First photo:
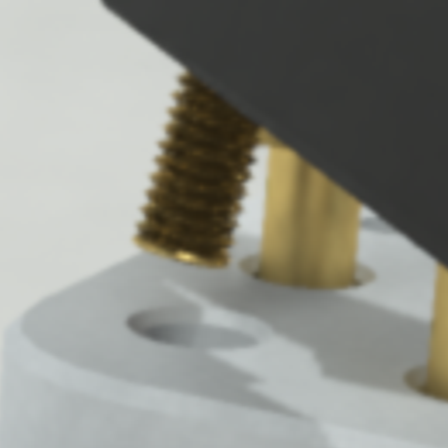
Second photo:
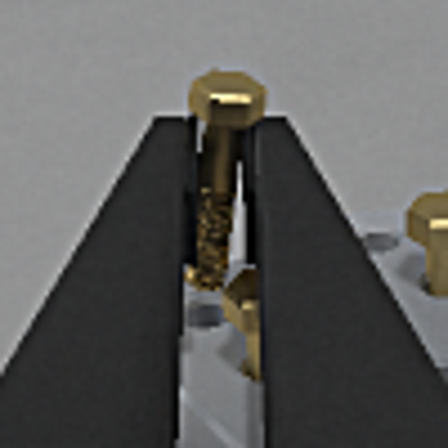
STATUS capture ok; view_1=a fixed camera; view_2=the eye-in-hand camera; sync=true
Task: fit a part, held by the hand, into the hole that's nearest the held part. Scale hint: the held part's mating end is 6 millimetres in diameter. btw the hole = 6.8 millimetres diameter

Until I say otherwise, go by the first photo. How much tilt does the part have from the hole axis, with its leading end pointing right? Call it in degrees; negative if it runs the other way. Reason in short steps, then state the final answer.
Leading end at [179, 255]
10 mm back along its center line: [225, 84]
If it were straight, that would be at [193, 82]
The difference has a component of 32.5 px right
At about 17.72 px/mm, that's 32.5 / 17.72 = 1.8 mm
Its rear end leans asin(1.8 / 10) = 10° that way, so its leading end points left
Answer: -10
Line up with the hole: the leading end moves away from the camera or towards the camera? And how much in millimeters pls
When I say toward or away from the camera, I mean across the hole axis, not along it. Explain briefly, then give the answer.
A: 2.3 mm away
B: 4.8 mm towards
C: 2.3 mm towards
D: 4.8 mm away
The first photo: leading end at [179, 255], hole at [199, 327]
The second photo: leading end at [206, 281], hole at [208, 312]
Let g be the gap along the axis, d the offset away from the first photo's camera, and s the offset to the right in the first photo
s ≈ -1.5 mm
In the first photo it looks 4.0 mm out along the axis: 0.96 g + 0.28 d = 4.0
In the second photo it looks 0.3 mm across the axis (right is positive): 0.64 d + 0.77 s = 0.3
Solving: g = 3.5 mm, d = 2.3 mm
Answer: C
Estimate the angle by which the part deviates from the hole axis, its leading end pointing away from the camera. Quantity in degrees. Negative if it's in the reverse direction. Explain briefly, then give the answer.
If it were straight, the part would be seen about 75° from end-on
It's seen about 82° from end-on
Its rear end leans 82 - 75 = 7° away from the camera, so its leading end points towards the camera
Answer: -7
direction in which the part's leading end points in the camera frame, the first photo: [-0.26, 0.97, 0.01]
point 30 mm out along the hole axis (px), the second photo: [182, 124]
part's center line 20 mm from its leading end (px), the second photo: [220, 158]
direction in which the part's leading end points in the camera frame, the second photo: [-0.11, 0.94, 0.33]
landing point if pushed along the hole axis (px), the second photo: [208, 302]
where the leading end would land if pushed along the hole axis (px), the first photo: [174, 314]
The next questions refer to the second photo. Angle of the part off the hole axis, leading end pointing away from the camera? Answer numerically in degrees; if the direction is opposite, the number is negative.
1
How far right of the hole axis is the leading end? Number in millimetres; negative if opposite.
0.3
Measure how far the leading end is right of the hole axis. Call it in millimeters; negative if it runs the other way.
0.3
